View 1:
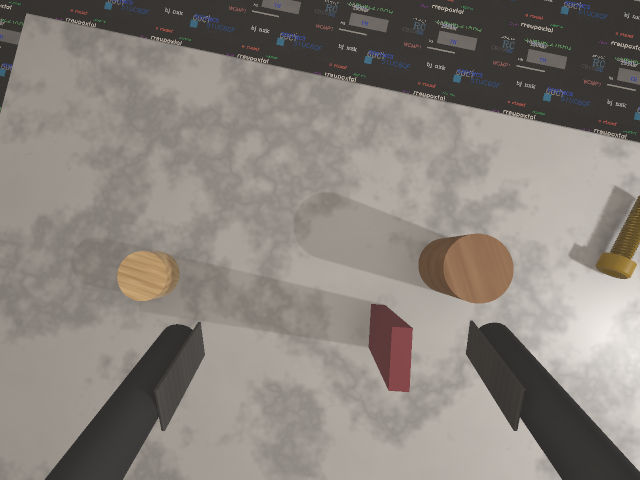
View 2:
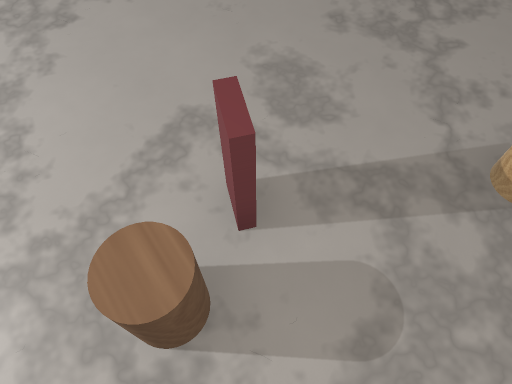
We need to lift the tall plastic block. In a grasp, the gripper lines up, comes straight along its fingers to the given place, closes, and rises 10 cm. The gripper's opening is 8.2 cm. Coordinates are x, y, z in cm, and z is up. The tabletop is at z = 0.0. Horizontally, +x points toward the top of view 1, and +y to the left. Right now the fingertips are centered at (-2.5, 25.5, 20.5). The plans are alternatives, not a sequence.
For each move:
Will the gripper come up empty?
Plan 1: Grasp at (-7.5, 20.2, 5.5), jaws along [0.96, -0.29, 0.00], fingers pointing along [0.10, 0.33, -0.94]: Yes
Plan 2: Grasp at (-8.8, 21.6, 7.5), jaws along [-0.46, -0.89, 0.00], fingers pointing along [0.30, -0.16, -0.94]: Yes
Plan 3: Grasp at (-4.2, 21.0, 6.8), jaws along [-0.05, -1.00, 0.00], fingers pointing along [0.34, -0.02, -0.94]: No
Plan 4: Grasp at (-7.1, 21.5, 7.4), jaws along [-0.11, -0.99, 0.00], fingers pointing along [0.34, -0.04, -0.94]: No
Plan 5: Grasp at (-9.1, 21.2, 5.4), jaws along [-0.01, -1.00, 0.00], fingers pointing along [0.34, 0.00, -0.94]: Yes
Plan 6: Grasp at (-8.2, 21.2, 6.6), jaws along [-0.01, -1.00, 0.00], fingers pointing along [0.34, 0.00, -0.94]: No
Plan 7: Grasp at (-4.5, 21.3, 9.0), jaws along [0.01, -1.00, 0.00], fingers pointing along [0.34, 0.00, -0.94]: No
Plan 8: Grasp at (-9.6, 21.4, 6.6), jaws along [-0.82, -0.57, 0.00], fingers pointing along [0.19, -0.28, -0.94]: Yes
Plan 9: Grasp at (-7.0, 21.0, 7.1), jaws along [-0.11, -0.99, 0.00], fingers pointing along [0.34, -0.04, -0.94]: No
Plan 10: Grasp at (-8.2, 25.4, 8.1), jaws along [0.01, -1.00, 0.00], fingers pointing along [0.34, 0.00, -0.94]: Yes
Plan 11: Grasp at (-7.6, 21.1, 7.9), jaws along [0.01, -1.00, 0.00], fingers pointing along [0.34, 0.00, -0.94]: No
